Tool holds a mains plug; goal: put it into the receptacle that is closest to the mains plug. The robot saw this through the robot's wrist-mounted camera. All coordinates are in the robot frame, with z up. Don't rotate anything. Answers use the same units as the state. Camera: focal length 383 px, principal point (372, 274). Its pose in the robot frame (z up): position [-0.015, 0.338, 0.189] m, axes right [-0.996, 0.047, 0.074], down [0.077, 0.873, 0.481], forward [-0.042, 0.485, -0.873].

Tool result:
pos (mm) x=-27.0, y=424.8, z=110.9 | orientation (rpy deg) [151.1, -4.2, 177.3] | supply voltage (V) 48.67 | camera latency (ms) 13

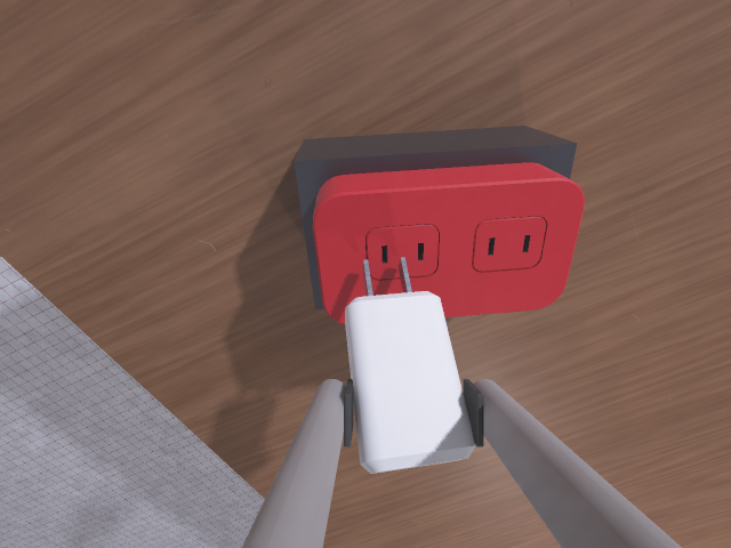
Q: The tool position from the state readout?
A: x=-27.0, y=424.8, z=110.9

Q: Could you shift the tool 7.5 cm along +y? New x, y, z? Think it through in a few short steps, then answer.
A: Now at x=-27.0, y=424.8, z=110.9
Move by x=0.0, y=75.0, z=0.0
x: -27.0 + 0.0 = -27.0
y: 424.8 + 75.0 = 499.8
z: 110.9 + 0.0 = 110.9
=> x=-27.0, y=499.8, z=110.9

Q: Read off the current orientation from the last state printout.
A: [151.1, -4.2, 177.3]
